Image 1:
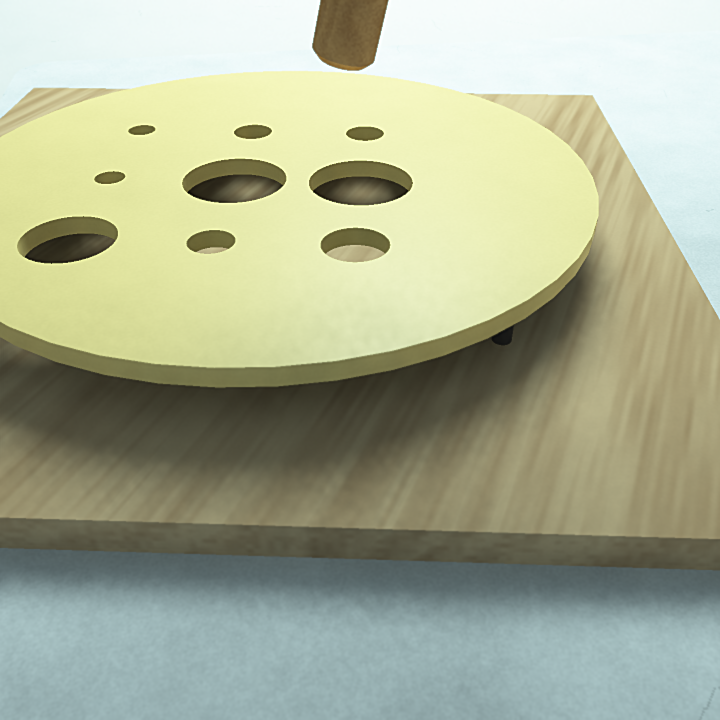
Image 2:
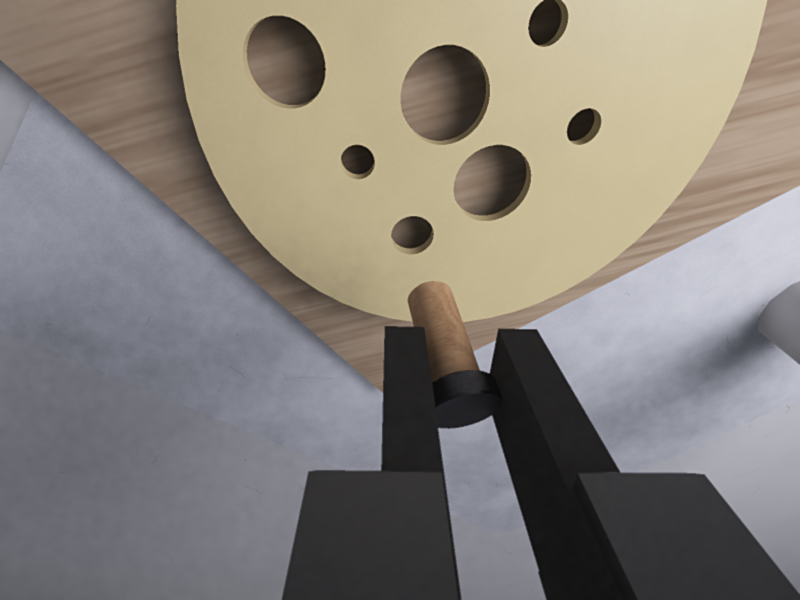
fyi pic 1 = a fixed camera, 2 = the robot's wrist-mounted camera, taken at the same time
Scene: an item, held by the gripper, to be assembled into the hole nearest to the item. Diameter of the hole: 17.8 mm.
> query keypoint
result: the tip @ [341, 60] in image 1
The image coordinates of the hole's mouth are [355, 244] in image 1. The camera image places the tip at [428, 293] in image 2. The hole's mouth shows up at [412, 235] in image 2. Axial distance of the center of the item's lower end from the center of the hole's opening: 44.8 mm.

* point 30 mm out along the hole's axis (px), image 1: [354, 129]
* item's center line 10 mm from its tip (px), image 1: [351, 14]
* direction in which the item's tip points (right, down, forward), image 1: [-0.22, 0.75, 0.63]
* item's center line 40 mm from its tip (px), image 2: [464, 410]
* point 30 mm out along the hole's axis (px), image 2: [421, 276]
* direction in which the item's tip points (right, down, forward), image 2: [-0.18, -0.75, 0.64]
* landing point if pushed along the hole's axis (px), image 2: [412, 227]
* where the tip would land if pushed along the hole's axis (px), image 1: [344, 240]

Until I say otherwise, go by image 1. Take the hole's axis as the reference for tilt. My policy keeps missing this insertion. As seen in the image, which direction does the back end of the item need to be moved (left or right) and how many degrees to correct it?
Left, 12.6 degrees

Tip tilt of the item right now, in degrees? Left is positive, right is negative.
+12.6°

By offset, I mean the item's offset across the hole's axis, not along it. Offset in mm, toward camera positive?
-2.2 mm

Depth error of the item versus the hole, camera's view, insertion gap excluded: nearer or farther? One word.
farther

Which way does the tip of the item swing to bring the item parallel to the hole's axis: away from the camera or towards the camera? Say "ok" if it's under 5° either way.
ok

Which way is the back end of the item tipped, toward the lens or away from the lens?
Toward the lens

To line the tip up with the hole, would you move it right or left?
right

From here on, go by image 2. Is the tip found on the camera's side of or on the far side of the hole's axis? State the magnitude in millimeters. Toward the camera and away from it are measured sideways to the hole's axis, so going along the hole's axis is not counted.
camera's side, 3.5 mm

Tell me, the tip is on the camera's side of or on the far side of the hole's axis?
camera's side
